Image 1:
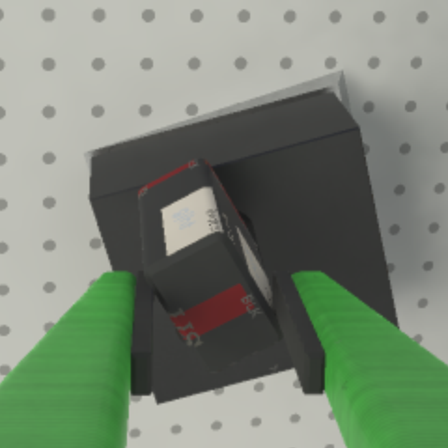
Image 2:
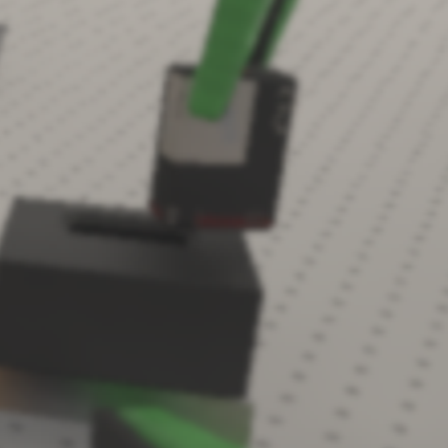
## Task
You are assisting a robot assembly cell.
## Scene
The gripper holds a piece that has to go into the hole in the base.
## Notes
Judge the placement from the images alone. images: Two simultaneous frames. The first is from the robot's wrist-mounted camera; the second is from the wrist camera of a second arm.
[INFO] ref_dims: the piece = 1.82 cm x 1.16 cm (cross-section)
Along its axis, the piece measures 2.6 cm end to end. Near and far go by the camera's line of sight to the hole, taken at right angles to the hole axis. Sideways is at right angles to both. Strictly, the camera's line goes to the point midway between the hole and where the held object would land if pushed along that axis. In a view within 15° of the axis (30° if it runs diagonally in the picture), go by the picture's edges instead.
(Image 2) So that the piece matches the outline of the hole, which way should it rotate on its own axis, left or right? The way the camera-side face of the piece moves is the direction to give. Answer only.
left

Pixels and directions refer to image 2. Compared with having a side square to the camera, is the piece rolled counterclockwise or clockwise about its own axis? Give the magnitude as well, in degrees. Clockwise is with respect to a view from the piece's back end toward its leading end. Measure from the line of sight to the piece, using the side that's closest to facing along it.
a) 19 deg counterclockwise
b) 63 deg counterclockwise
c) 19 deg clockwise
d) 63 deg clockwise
a

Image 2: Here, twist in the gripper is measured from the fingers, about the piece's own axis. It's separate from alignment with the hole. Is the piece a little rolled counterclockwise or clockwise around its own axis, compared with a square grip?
counterclockwise

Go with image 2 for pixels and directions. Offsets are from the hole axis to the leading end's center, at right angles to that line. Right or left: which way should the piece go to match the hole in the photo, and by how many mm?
Left, 12 mm

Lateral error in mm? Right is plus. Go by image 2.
12 mm

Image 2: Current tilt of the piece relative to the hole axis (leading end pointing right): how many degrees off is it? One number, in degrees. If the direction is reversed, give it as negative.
0
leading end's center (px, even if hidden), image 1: (197,218)
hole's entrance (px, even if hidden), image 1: (214,280)
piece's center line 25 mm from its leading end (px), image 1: (215,305)
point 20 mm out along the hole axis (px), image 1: (229,352)
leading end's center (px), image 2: (208,221)
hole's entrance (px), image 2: (128,227)
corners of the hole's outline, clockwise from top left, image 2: (71,212), (187,224), (191,244), (68,231)
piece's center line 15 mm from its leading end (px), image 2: (222,133)
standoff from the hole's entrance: 3 mm
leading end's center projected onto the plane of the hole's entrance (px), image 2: (206,236)
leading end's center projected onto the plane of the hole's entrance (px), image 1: (196,211)

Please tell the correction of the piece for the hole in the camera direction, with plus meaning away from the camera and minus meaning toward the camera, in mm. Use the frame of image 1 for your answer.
+12 mm
